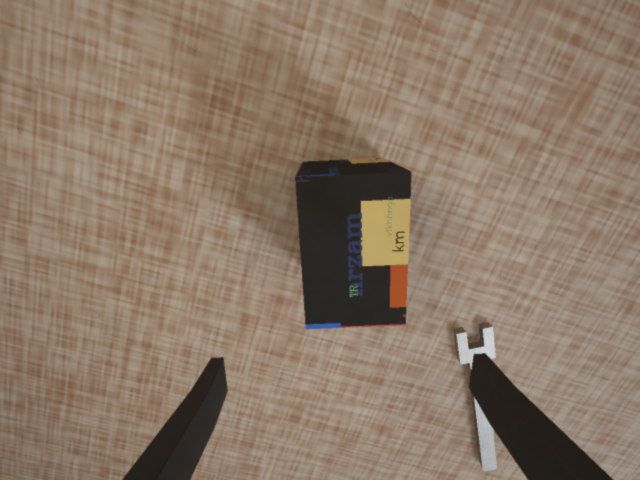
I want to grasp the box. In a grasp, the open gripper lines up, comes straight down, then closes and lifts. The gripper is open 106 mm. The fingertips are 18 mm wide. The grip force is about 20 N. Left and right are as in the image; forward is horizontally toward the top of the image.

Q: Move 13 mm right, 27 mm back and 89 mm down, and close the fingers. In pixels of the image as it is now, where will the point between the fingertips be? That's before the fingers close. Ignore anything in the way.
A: [356, 317]

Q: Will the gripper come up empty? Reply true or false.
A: true
